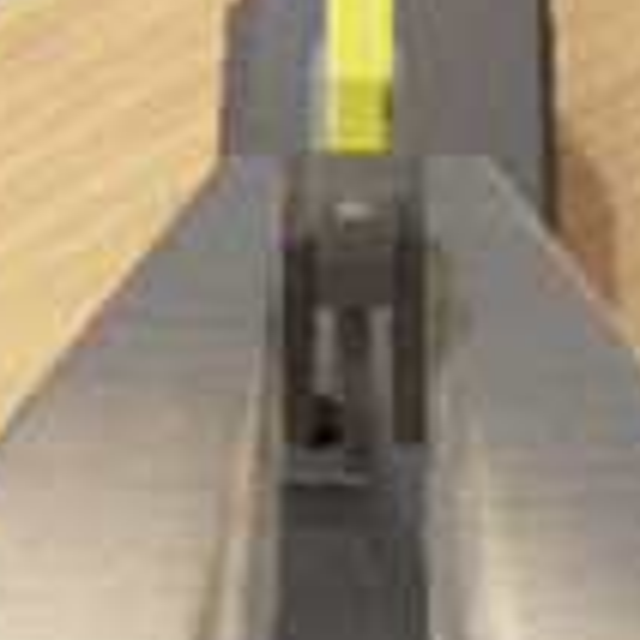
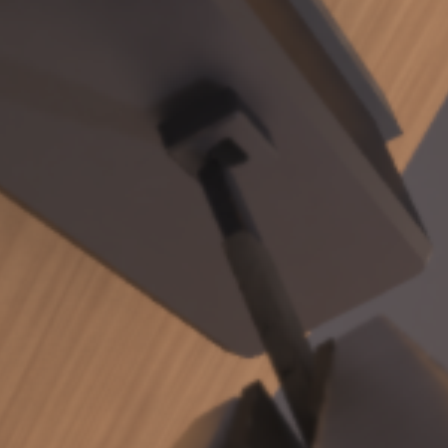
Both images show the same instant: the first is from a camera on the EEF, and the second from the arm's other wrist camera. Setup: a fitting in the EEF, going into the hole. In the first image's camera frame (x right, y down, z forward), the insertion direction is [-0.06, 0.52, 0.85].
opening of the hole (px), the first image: (326, 421)
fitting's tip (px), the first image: (350, 407)
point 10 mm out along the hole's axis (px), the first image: (330, 385)
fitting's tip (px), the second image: (213, 172)
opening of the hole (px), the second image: (224, 156)
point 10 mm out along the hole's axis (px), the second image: (256, 239)
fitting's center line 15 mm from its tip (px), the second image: (266, 296)
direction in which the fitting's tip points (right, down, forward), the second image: [-0.39, -0.81, 0.45]
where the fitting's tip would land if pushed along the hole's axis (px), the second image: (212, 171)
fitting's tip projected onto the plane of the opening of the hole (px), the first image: (350, 407)
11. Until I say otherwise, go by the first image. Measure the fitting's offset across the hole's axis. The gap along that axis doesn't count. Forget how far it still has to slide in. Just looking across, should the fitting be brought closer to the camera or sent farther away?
closer
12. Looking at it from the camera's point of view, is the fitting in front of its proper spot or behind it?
behind
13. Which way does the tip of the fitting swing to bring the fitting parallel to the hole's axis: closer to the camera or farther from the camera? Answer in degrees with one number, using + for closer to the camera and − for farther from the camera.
-1
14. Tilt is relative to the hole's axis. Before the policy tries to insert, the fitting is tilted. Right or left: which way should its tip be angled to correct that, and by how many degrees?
Left, 2 degrees
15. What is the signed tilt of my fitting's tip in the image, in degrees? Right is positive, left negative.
2°
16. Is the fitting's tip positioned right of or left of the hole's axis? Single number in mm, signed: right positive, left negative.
1.9
